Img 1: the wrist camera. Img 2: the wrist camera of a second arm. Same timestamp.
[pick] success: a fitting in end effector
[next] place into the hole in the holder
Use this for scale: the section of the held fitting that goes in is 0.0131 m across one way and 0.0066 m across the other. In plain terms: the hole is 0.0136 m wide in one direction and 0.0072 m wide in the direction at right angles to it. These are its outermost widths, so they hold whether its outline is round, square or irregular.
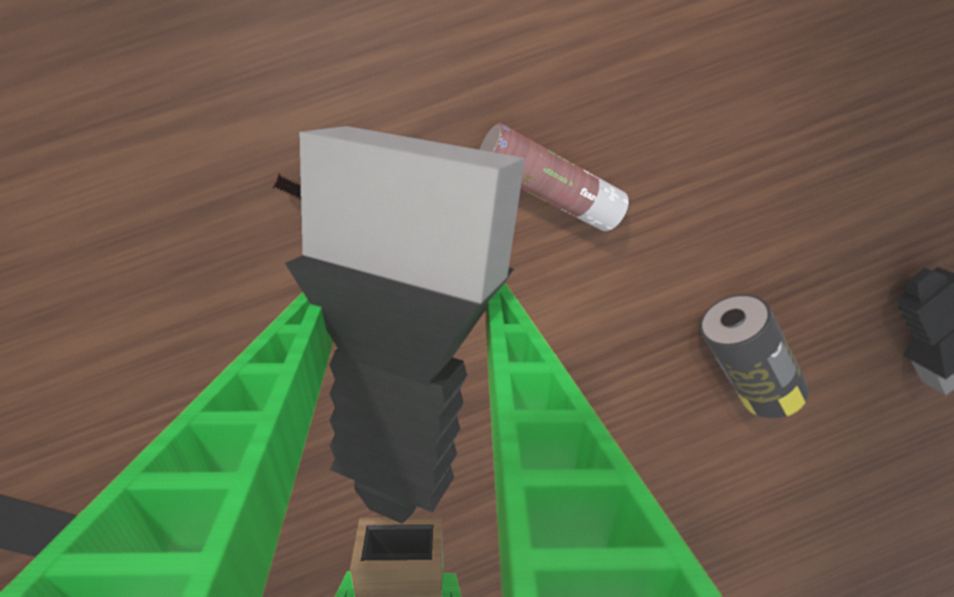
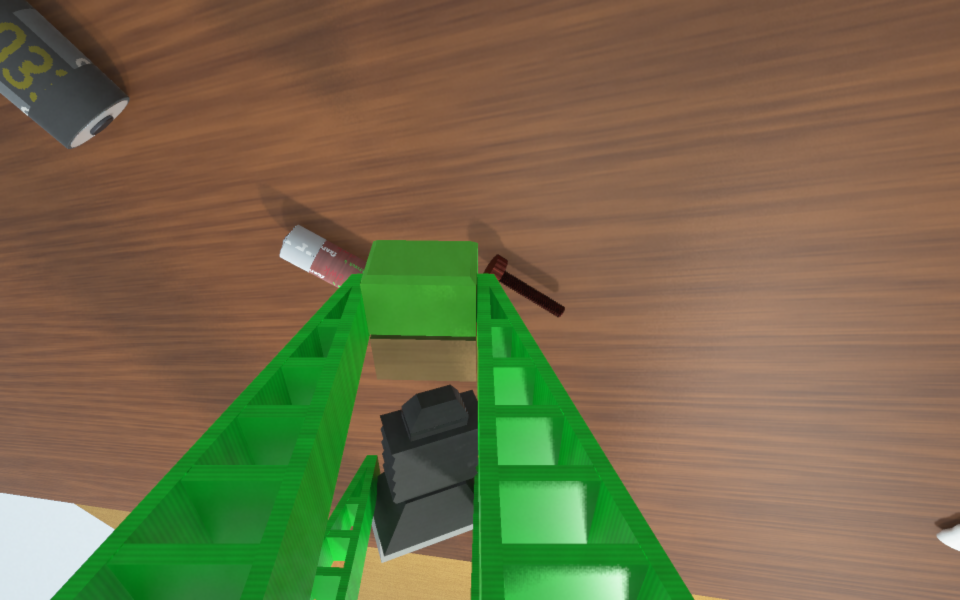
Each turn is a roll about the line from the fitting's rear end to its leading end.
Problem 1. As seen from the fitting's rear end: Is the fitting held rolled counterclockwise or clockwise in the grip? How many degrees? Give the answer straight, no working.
Clockwise, 23.3°
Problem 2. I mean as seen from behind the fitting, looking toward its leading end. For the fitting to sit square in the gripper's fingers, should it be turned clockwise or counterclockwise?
Counterclockwise
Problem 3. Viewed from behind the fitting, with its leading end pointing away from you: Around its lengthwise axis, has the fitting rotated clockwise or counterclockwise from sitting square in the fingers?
Clockwise
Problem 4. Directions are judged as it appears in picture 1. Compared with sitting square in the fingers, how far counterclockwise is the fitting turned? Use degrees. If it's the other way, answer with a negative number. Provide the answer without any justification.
-23.3
